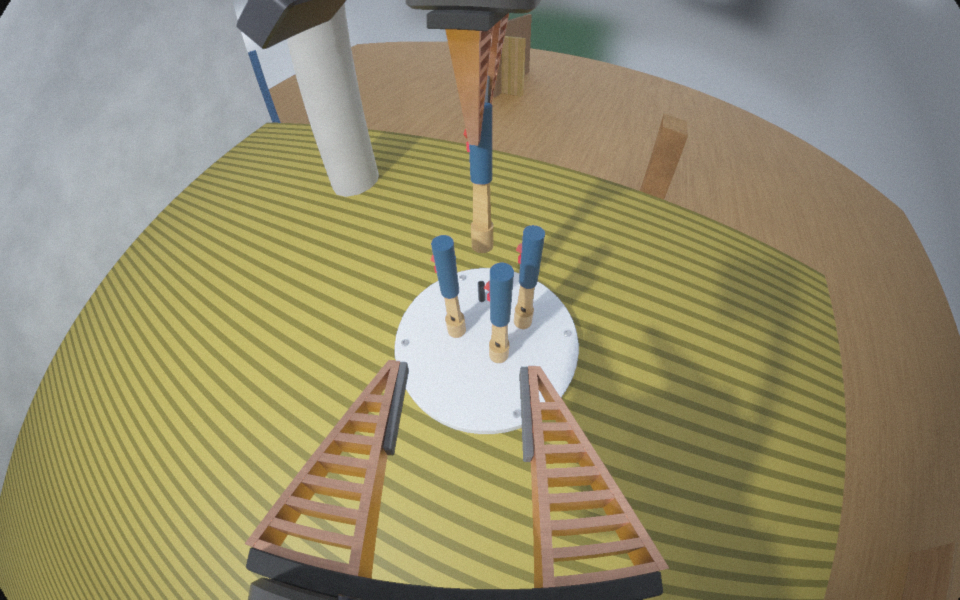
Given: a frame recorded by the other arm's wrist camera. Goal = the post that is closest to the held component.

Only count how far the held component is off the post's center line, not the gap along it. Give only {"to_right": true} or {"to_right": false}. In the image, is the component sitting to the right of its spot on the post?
{"to_right": true}
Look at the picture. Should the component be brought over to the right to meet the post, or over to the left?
left
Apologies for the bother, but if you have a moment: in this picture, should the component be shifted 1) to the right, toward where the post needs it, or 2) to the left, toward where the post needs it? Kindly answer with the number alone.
2
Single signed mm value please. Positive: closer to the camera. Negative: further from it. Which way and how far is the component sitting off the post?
2.5
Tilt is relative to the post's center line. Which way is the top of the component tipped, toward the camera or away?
away
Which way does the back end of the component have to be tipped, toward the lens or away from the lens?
Toward the lens
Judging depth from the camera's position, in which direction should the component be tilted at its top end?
Toward the camera's position
